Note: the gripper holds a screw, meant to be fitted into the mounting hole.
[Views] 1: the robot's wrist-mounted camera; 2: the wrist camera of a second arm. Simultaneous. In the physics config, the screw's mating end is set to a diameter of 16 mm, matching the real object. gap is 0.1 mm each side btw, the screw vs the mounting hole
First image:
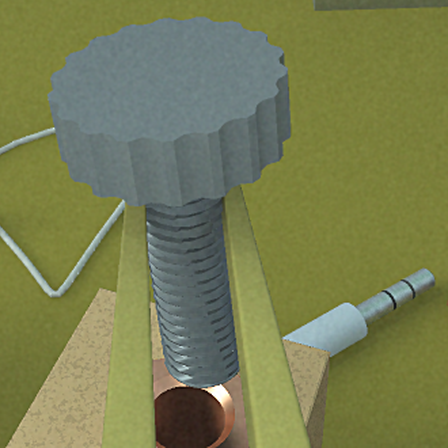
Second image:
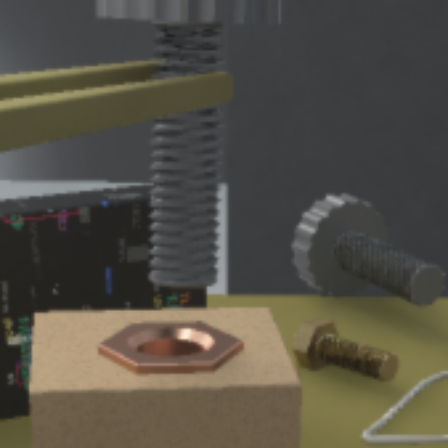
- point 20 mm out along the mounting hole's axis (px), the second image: x=169, y=256
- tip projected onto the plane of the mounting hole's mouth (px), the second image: x=184, y=346
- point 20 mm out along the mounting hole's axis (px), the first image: x=182, y=349
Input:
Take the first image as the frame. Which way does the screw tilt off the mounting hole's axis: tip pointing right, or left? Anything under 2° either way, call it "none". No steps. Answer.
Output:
right
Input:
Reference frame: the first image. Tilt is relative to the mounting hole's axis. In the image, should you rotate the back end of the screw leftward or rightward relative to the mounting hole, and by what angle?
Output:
Rightward, 4°
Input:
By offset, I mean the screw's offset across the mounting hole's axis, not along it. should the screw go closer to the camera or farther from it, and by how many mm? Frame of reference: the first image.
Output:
closer to the camera, 1 mm
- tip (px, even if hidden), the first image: x=204, y=359
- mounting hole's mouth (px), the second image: x=170, y=341
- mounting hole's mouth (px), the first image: x=185, y=412
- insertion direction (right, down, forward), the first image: [0.08, 0.79, 0.60]
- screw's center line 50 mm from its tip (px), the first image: x=176, y=153
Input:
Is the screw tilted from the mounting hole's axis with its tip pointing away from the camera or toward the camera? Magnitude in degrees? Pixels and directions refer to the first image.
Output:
toward, 4°
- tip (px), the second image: x=183, y=281
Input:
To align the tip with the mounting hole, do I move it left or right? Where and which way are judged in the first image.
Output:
left
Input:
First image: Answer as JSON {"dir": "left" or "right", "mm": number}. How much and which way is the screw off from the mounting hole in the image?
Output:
{"dir": "right", "mm": 4}
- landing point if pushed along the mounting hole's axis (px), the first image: x=206, y=406
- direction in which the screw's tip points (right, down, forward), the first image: [0.15, 0.83, 0.54]
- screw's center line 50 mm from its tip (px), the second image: x=188, y=40
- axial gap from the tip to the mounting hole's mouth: 15 mm
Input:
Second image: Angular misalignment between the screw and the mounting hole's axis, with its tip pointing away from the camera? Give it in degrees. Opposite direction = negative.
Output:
-5
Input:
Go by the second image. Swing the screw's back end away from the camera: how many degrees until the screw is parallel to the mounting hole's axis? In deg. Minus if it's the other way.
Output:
-5
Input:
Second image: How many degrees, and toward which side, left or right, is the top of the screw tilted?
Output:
2 degrees, right
